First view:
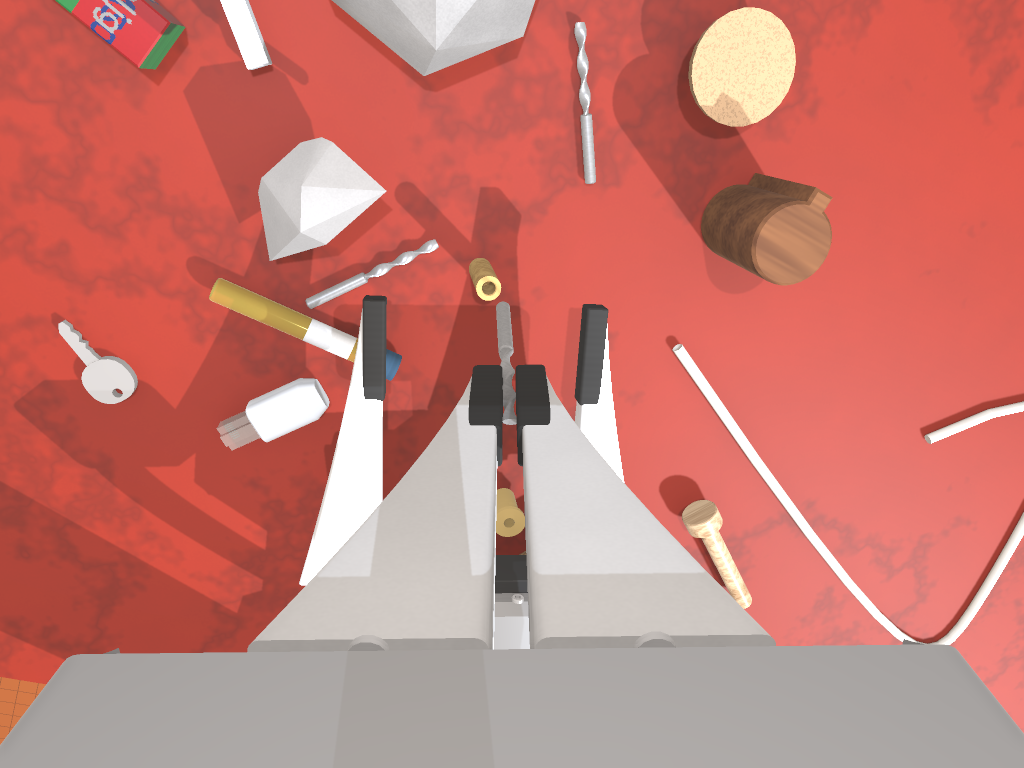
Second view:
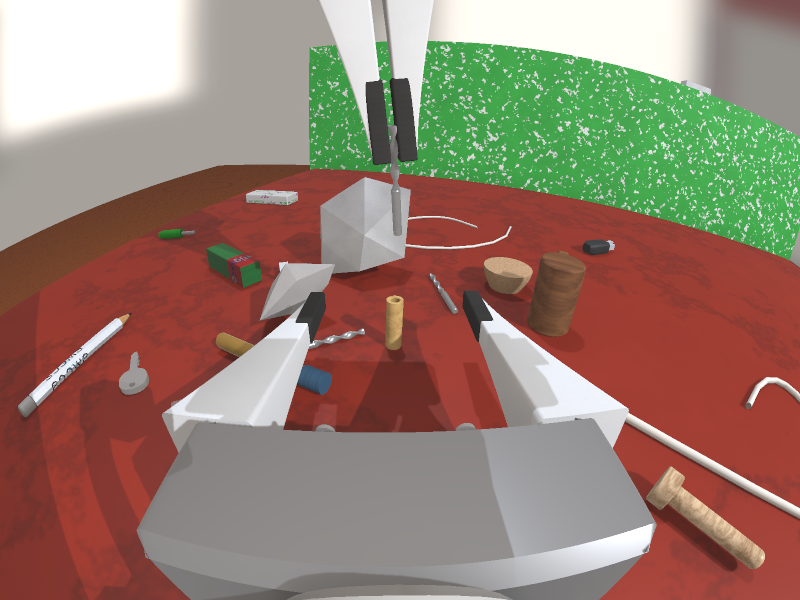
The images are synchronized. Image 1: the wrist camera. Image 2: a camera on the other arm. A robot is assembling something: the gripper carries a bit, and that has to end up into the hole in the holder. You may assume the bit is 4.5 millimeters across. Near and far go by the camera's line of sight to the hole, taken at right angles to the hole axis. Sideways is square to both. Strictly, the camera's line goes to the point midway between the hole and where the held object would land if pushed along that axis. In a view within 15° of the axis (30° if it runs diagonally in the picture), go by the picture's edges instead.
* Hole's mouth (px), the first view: (488, 288)
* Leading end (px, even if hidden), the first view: (502, 306)
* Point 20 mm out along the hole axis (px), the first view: (495, 303)
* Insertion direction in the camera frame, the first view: [-0.14, -0.38, 0.91]
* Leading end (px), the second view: (397, 234)
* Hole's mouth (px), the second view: (395, 299)
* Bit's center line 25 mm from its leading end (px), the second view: (395, 191)
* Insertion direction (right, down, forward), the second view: [-0.03, 0.87, 0.49]
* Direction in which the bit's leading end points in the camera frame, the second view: [0.04, 0.72, 0.69]
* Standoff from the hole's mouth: 37.1 mm
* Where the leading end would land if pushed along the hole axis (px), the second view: (395, 296)
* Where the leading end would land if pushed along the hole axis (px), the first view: (489, 278)

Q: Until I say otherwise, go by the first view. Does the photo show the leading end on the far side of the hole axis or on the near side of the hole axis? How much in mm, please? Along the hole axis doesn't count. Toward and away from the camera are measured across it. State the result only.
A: 3.2 mm to the near side

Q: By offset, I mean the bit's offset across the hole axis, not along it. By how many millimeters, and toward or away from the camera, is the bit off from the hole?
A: 3.2 mm toward the camera.

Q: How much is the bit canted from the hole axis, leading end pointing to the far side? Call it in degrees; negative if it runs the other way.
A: -11

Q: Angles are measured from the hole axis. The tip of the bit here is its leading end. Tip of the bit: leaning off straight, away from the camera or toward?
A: Toward

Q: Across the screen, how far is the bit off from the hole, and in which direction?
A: 1.8 mm to the right

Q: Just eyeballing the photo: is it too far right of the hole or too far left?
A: It's too far right.

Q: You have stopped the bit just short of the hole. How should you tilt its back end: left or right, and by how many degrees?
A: Right, 11°

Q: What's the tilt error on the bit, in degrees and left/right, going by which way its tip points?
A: 11° right
